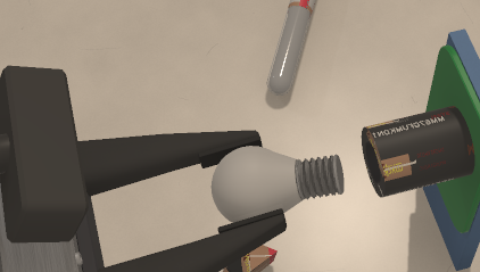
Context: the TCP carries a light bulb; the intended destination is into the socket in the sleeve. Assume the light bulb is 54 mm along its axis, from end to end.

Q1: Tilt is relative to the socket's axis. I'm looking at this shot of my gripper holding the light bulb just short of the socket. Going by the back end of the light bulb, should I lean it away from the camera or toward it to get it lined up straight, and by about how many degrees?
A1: Toward the camera, 20°

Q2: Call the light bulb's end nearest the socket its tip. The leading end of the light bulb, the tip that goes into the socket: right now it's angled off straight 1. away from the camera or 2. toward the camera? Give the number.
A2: 2

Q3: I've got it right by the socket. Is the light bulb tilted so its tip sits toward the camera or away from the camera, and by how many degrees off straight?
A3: Tip toward the camera, 20°

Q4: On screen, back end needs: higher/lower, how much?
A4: Lower, 6°

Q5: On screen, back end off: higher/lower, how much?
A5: Higher, 6°

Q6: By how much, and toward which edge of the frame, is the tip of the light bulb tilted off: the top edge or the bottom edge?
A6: 6° toward the bottom edge

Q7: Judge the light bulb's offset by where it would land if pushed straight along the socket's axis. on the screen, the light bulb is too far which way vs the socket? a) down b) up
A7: a
